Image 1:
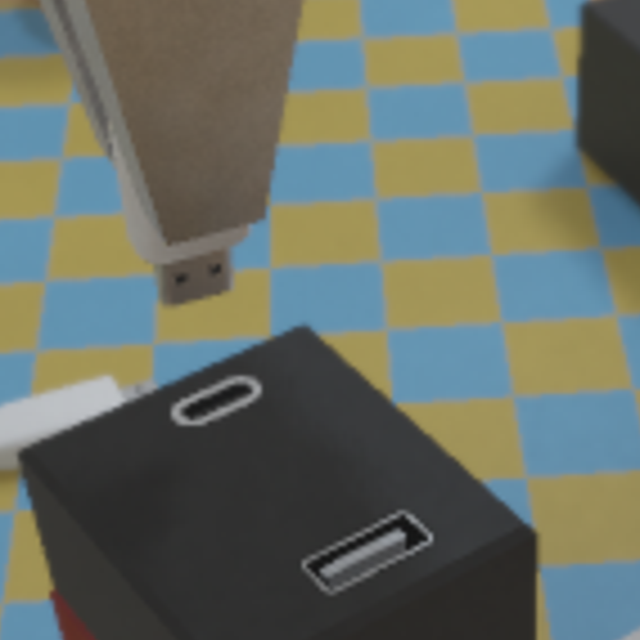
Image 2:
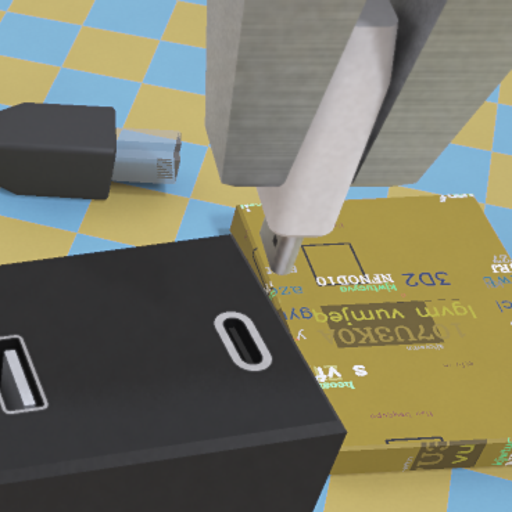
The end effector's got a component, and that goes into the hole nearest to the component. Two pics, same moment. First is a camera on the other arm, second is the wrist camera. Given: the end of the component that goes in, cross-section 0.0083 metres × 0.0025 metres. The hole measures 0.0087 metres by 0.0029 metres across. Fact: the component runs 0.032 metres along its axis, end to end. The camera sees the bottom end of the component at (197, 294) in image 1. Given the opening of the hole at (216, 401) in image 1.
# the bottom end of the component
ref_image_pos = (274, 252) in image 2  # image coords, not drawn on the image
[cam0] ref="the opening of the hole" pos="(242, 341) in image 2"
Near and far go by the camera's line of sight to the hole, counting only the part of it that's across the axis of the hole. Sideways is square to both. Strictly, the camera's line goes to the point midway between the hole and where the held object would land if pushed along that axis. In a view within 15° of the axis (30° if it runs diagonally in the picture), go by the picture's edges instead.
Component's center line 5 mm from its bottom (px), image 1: (192, 254)
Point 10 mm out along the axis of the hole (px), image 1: (205, 329)
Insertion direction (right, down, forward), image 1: [0.01, 0.68, 0.74]
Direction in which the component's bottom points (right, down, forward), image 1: [0.00, 0.69, 0.72]
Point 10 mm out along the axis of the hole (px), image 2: (261, 280)
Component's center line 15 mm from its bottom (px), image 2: (312, 145)
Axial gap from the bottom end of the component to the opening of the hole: 14.2 mm
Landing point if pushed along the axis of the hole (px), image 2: (247, 340)
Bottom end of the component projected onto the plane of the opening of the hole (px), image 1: (213, 398)
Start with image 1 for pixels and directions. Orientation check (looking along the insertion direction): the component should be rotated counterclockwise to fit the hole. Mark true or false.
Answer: True
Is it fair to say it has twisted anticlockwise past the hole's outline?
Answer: No
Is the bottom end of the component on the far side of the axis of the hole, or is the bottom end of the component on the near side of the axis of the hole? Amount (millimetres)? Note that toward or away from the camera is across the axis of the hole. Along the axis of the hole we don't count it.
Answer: 0.6 mm to the far side
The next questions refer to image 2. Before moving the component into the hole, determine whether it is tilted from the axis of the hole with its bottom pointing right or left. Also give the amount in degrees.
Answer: 1 degree left
